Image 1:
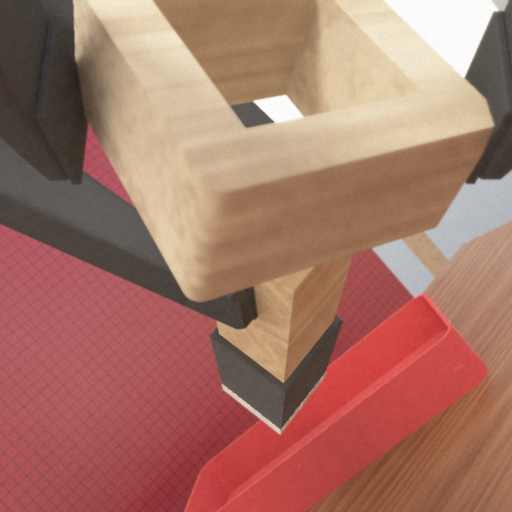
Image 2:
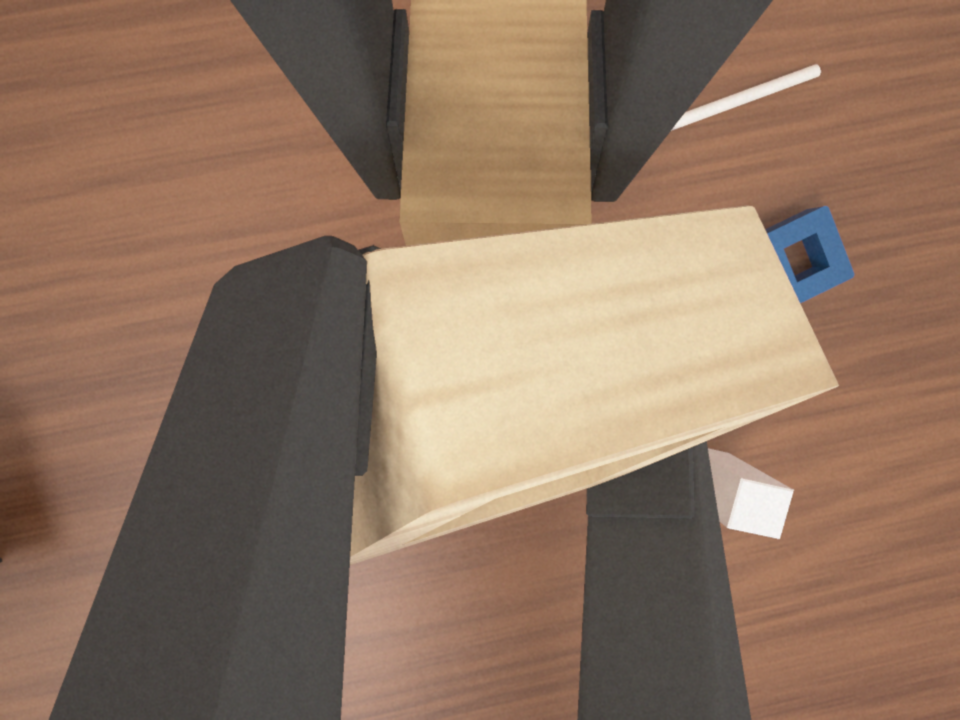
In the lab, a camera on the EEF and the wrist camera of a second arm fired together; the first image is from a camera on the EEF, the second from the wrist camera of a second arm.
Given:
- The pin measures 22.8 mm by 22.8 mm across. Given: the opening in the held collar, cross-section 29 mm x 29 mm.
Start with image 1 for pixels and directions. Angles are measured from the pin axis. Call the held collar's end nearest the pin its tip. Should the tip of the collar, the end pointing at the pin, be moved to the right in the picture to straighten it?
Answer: Yes

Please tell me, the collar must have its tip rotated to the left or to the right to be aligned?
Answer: To the right.

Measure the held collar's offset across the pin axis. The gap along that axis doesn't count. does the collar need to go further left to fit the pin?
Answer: no

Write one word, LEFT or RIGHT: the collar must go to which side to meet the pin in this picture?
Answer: RIGHT

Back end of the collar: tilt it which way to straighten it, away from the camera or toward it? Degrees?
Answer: Toward the camera, 16°

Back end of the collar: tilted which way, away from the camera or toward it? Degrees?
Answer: Away from the camera, 16°

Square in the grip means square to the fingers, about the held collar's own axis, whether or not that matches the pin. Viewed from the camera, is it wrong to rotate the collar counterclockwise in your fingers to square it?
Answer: Yes

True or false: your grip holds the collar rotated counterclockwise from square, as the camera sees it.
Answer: True

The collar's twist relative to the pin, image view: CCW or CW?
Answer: CW

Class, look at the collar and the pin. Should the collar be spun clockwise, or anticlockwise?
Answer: anticlockwise

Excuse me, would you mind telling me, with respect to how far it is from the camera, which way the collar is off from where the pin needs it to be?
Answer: Too far from the camera
